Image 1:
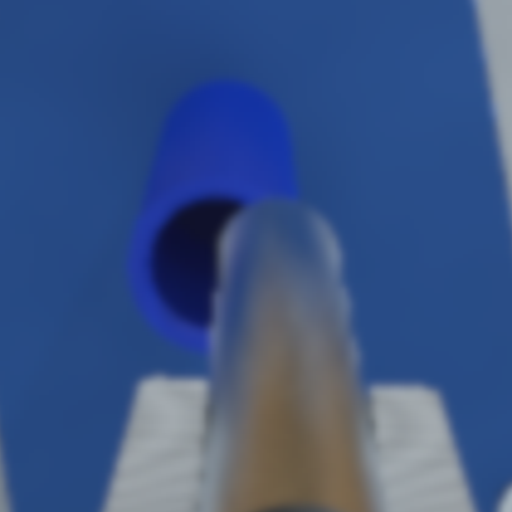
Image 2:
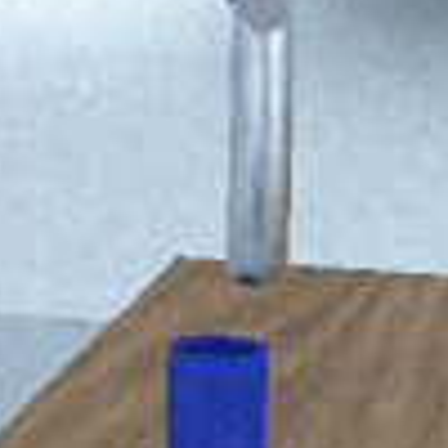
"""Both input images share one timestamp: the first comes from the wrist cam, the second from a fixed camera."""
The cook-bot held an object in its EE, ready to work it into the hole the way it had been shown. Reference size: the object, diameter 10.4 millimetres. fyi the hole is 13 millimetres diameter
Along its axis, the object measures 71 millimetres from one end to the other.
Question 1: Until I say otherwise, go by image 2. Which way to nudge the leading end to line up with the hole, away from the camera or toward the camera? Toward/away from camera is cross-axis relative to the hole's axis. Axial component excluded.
away
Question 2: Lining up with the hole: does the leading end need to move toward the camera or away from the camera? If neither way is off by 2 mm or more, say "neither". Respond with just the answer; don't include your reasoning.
away
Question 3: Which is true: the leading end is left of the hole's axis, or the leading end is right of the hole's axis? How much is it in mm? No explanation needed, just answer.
right, 6.0 mm
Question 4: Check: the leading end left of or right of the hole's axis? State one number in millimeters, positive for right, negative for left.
+6.0
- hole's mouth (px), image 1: (216, 265)
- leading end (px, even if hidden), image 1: (277, 243)
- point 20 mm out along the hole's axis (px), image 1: (210, 327)
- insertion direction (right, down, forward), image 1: [0.00, 0.00, 1.00]
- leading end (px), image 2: (256, 286)
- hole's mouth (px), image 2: (218, 346)
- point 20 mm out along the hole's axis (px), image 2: (221, 230)
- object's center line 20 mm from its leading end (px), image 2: (259, 168)
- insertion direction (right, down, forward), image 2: [-0.05, 0.97, 0.25]
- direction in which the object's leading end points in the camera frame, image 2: [-0.05, 0.97, 0.25]
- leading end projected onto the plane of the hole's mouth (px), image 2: (254, 354)
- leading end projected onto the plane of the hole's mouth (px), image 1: (275, 213)
